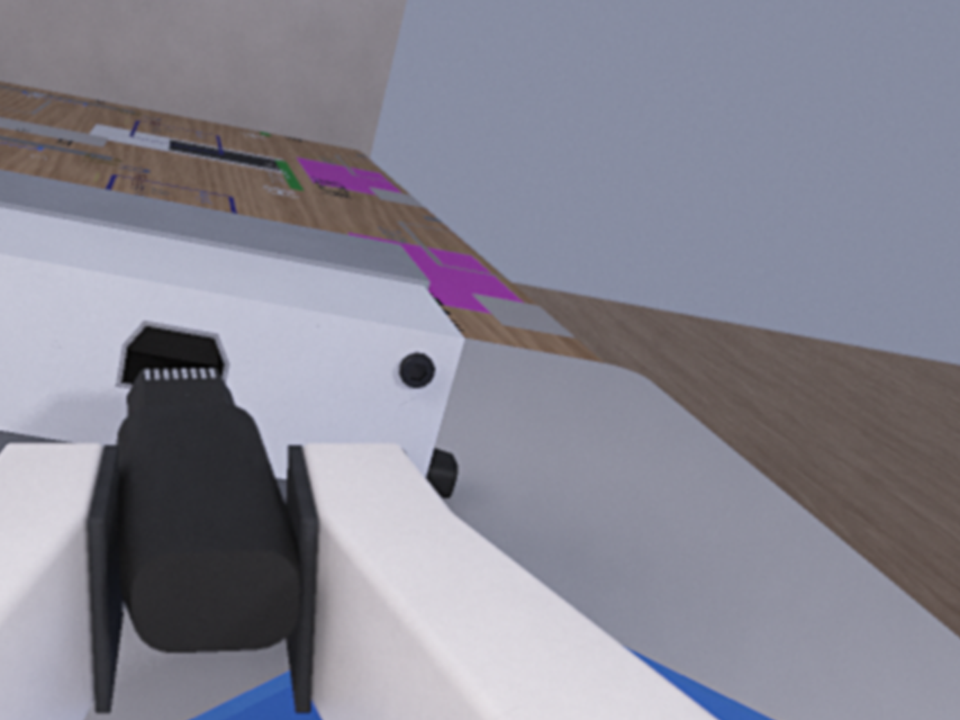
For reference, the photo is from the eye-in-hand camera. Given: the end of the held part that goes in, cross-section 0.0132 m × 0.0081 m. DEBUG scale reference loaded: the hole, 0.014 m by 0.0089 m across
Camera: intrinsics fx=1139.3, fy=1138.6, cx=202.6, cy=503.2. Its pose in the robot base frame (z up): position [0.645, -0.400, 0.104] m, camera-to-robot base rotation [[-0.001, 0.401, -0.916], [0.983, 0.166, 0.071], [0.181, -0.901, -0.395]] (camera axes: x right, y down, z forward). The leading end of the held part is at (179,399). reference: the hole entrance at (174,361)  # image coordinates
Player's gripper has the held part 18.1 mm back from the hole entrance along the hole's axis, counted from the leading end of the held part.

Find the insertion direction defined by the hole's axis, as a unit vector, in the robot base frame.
[-1.00, 0.00, 0.00]
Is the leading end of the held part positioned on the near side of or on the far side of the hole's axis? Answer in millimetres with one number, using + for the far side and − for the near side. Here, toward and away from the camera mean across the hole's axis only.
-0.5
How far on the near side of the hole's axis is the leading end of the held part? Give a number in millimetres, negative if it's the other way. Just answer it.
+0.5
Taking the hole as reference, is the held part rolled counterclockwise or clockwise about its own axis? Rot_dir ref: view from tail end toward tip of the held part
Counterclockwise
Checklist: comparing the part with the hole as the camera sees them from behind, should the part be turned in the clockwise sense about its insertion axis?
Yes
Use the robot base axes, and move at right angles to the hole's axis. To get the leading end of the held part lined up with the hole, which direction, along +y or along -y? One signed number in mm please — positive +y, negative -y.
-0.9
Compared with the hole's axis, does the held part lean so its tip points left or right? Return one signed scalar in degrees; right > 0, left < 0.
-5
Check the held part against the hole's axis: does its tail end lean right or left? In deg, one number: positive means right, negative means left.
+5
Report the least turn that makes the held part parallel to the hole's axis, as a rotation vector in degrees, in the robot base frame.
[0, 0, -5]
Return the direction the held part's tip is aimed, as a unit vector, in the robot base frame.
[-1.00, -0.08, -0.01]
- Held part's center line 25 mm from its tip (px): (193,476)
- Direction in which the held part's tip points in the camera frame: [-0.08, -0.41, 0.91]
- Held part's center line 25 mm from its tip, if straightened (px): (174,474)
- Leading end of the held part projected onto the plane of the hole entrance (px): (181,358)
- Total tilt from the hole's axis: 5°
